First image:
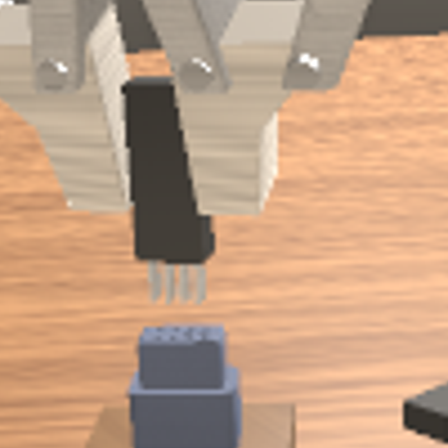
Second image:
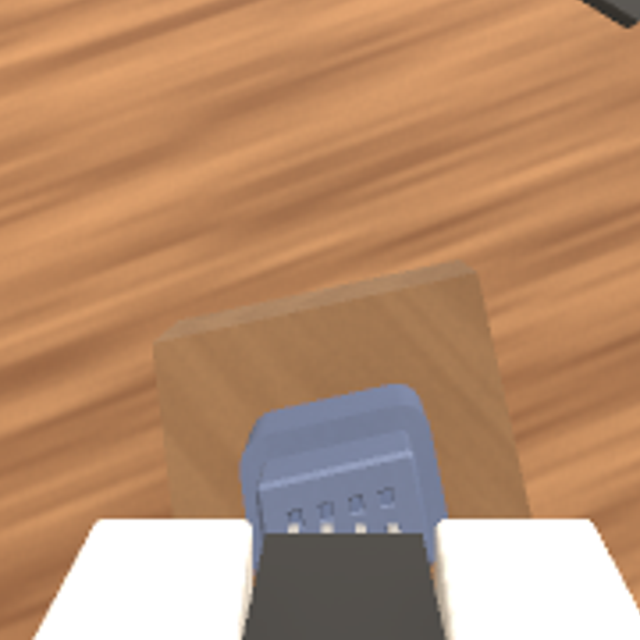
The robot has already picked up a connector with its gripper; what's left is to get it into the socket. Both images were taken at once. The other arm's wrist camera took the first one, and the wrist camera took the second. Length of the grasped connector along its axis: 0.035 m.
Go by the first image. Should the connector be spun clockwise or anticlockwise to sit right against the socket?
anticlockwise
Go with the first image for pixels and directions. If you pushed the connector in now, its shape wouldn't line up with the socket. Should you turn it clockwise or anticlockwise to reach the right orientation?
Turn it anticlockwise.
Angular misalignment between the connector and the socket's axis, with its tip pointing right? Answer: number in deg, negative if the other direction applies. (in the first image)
0.0
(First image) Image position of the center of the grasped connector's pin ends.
[178, 300]
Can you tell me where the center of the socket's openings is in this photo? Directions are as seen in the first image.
[181, 333]
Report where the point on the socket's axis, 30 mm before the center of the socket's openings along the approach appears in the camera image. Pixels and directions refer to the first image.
[168, 148]
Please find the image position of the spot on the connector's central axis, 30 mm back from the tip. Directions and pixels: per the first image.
[165, 112]
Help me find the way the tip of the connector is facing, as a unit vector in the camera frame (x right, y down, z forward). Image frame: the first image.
[0.05, 0.91, 0.40]
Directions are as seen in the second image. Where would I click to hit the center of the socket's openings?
[343, 526]
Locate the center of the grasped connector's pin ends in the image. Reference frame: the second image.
[343, 549]
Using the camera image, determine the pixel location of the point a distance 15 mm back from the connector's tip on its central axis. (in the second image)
[343, 627]
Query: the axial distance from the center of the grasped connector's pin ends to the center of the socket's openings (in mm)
6 mm
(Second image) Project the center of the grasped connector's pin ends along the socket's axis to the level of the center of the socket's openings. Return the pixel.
[343, 527]
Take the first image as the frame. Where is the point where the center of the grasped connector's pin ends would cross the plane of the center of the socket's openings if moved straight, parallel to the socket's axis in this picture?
[181, 333]
